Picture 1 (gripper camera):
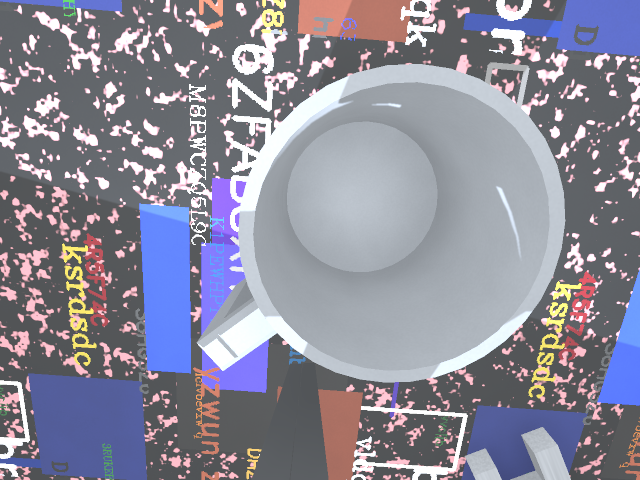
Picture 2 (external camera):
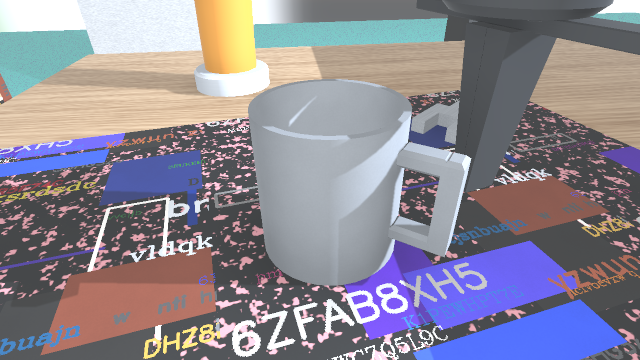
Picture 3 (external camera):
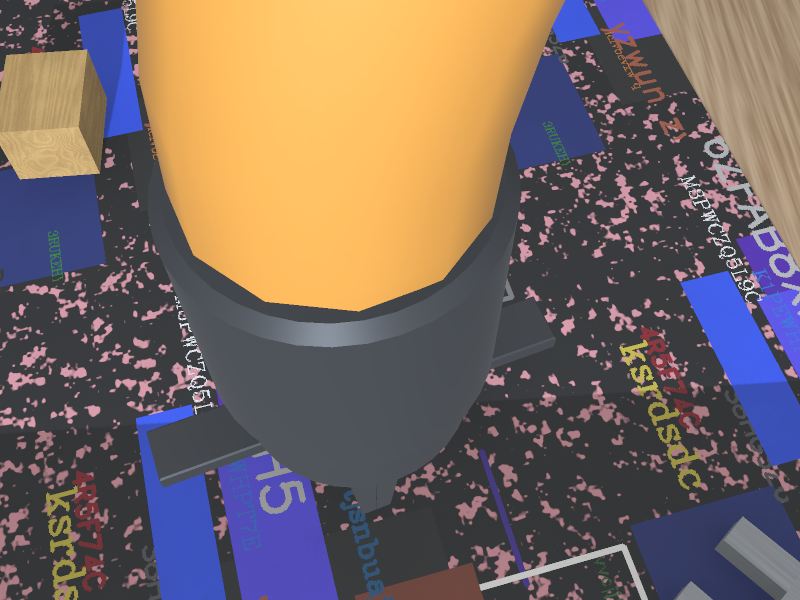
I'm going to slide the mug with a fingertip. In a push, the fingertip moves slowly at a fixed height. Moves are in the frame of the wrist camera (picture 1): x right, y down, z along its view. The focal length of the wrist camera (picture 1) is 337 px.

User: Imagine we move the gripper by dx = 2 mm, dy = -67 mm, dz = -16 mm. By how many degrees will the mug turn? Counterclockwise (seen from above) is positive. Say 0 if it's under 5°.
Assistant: -28

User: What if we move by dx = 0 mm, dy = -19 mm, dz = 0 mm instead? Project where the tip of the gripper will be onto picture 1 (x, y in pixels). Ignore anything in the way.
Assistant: (303, 335)

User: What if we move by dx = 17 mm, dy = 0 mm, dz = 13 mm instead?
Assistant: (341, 368)

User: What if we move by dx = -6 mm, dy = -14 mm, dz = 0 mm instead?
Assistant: (290, 347)

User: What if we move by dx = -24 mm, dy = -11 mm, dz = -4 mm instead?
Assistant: (244, 357)
